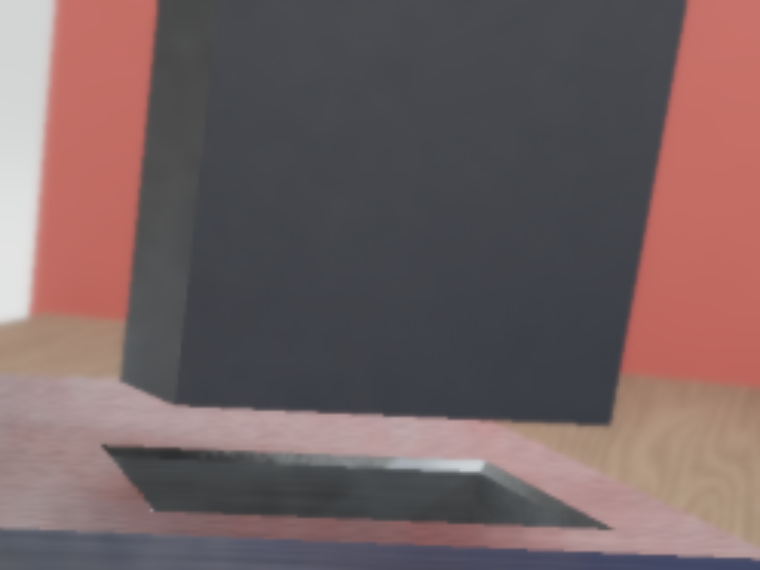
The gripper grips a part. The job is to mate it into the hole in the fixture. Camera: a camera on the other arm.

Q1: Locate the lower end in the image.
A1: (344, 402)
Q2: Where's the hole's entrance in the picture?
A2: (335, 483)
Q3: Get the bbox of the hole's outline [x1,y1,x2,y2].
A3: [111, 447, 599, 526]
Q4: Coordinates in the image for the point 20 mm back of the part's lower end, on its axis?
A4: (375, 175)
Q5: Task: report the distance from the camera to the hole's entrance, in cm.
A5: 15.9 cm
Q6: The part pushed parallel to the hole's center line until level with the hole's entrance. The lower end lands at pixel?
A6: (331, 483)
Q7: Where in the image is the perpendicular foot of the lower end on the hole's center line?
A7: (347, 402)
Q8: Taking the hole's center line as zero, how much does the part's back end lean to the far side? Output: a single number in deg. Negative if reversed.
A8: 4
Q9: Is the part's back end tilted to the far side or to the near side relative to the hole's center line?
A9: far side
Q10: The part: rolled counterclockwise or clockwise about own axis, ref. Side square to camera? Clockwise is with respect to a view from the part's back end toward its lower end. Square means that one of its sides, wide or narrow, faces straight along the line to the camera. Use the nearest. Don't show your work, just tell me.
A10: counterclockwise
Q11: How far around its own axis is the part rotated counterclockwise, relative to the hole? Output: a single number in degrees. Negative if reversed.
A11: 0
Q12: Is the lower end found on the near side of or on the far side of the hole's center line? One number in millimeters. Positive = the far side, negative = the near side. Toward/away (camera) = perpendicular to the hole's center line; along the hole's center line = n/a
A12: 0.1
